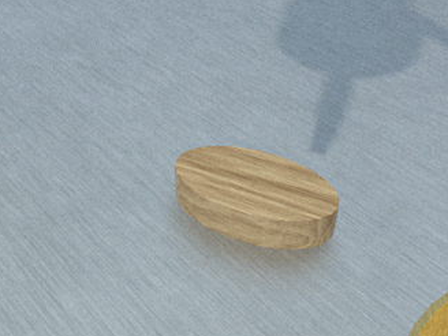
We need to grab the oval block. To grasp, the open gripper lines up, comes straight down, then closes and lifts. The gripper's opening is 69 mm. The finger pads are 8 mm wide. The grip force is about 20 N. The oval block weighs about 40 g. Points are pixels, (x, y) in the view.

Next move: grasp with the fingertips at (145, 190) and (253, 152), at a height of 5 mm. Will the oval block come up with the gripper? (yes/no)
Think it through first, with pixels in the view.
Way in: clear.
The fingers overlap it by 14 mm from their tips.
They meet a corner or a slope.
That's too steep for friction to hold.
Answer: no
